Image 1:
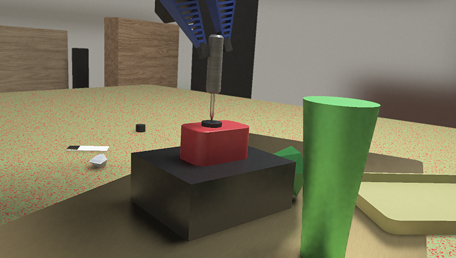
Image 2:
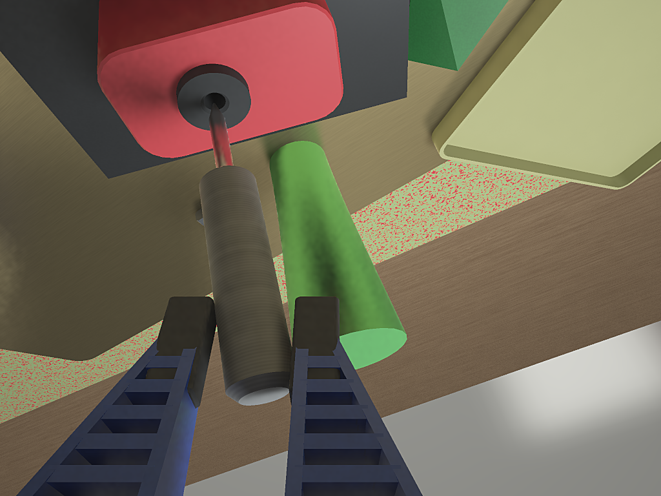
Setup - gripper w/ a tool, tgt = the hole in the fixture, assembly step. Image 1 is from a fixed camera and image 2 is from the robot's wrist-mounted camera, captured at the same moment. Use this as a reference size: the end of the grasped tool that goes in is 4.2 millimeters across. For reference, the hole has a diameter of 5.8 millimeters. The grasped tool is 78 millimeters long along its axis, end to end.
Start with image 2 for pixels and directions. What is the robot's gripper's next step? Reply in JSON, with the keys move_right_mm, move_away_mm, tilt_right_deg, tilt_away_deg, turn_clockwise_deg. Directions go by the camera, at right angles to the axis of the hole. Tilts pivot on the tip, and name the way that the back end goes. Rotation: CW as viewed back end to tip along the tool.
{"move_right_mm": 0.2, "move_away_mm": 0.1, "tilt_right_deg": 0, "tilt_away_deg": 0, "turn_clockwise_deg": 0}
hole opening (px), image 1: (211,121)
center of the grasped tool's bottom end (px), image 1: (211,121)
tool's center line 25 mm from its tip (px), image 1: (213,94)
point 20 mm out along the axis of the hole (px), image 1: (213,100)
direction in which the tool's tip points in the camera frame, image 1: [-0.06, 0.98, 0.20]
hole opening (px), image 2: (215,103)
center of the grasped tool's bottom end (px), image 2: (214,103)
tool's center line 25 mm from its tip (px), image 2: (226,174)
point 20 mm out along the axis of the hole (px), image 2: (224,158)
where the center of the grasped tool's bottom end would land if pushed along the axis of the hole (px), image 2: (214,103)
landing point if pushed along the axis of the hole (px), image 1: (211,121)
